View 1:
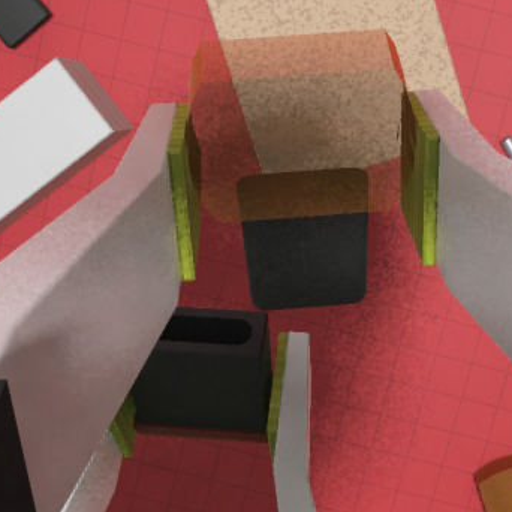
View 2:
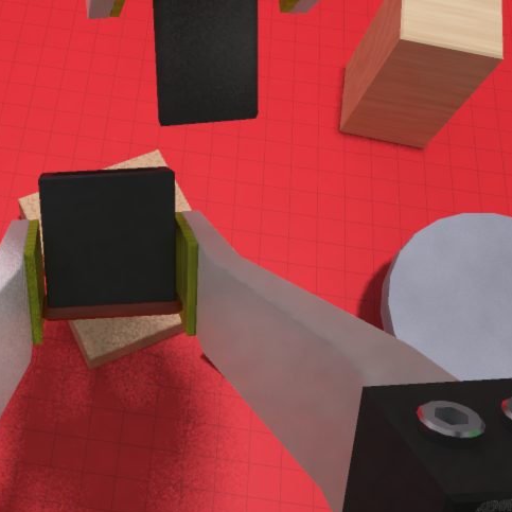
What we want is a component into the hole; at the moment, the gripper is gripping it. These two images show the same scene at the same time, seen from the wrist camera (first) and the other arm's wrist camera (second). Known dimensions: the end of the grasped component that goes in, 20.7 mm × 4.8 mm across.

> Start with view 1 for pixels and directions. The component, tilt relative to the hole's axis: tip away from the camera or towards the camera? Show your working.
Tip at [309, 297]
50 mm back along its center line: [296, 63]
If it were straight, that would be at [305, 69]
The difference has a component of 6.3 px away from the camera
At about 4.45 px/mm, that's 6.3 / 4.45 = 1.4 mm
Its tail end leans asin(1.4 / 50) = 2° that way, so its tip points towards the camera
Answer: towards

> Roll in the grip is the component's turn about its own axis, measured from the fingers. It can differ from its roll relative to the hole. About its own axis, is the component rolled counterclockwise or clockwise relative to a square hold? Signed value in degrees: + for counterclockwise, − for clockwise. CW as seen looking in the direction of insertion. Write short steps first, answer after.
Across its tip, its midline runs from [255, 301] to [362, 293]
Square in the fingers, that would run from [255, 301] to [362, 293]
So it's rolled about 0°
Answer: 0

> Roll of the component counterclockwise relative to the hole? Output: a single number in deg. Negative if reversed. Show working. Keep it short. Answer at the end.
Across its tip, its midline runs from [255, 301] to [362, 293]
Matched to the hole, that would run from [255, 295] to [363, 299]
So it's rolled about 9° counterclockwise
Answer: 9

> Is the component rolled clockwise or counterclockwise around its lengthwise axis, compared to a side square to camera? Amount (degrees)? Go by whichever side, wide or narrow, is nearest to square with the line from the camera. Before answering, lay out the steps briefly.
Across its tip, its midline runs from [255, 301] to [362, 293]
Square to the camera, that would run from [254, 300] to [362, 294]
So it's rolled about 2° counterclockwise
Answer: 2° counterclockwise

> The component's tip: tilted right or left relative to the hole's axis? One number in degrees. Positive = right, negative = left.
1
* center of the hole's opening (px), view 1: [193, 329]
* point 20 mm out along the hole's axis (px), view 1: [181, 258]
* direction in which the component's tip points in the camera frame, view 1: [0.03, 0.70, 0.71]
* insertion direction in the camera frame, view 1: [0.00, 0.68, 0.73]
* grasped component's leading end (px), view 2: [208, 122]
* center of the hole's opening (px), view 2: [105, 171]
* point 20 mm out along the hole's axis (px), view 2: [100, 64]
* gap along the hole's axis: 8.4 mm
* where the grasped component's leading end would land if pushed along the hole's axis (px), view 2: [208, 165]
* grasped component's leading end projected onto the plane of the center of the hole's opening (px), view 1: [309, 325]

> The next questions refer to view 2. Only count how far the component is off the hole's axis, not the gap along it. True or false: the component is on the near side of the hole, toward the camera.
False
